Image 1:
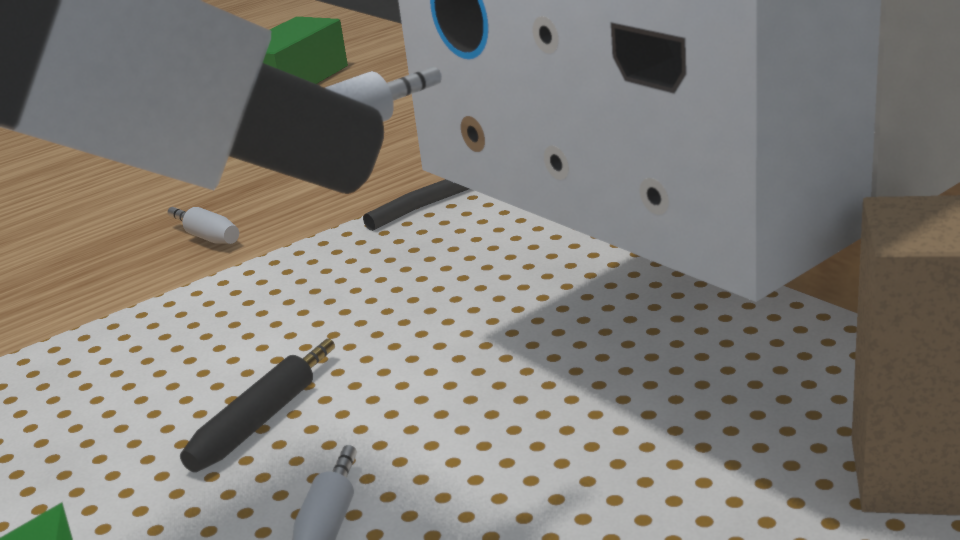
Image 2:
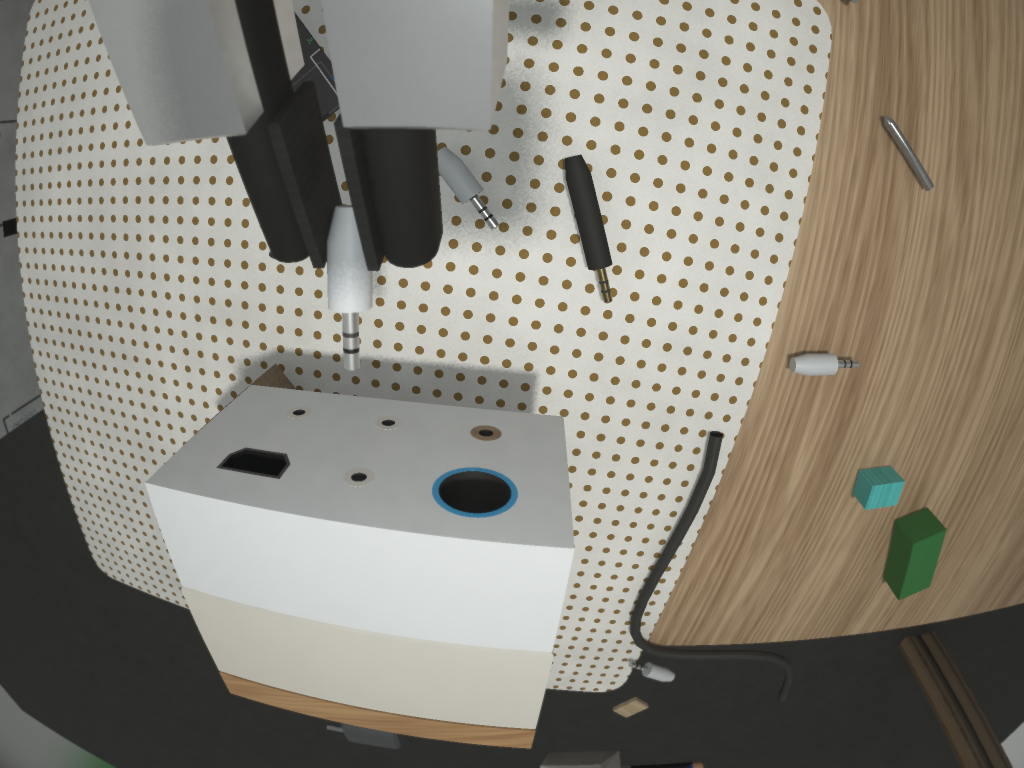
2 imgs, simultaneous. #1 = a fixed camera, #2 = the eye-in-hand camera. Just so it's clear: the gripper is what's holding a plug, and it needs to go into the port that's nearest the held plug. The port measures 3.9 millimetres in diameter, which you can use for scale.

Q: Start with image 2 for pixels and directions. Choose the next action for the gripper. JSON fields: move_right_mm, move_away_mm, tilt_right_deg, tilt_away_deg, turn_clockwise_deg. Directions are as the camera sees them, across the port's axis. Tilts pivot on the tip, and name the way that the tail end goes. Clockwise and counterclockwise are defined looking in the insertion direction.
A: {"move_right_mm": 0.0, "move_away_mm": 0.0, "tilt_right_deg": 0, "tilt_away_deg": 0, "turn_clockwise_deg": 0}
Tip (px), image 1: (437, 74)
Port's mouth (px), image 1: (545, 34)
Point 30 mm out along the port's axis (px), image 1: (429, 77)
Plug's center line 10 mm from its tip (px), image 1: (395, 89)
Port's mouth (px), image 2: (358, 477)
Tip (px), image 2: (352, 369)
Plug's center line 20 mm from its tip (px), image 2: (349, 278)
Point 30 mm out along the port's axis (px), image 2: (351, 360)
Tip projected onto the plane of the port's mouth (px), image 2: (358, 477)
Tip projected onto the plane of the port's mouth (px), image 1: (545, 34)
